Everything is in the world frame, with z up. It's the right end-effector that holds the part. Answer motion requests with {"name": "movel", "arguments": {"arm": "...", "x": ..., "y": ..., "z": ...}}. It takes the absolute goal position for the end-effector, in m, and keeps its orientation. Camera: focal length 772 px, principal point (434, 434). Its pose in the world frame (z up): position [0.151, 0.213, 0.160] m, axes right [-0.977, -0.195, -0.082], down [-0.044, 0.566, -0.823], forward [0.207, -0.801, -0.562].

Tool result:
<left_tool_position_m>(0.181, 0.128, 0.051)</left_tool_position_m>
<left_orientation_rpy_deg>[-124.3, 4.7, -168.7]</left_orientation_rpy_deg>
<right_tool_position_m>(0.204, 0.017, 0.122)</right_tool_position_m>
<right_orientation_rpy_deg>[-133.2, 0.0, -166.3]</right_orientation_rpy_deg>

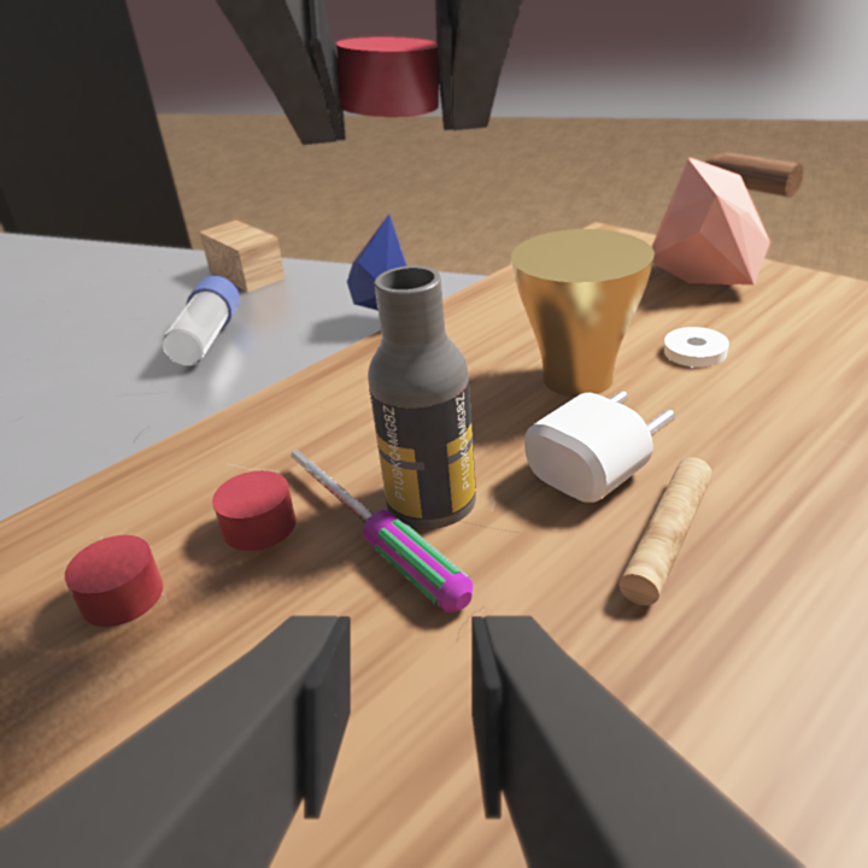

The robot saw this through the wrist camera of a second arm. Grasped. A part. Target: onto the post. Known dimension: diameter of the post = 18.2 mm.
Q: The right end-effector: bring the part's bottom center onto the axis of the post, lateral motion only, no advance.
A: {"name": "movel", "arguments": {"arm": "right", "x": 0.204, "y": 0.017, "z": 0.122}}
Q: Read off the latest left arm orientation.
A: [-124.3, 4.7, -168.7]
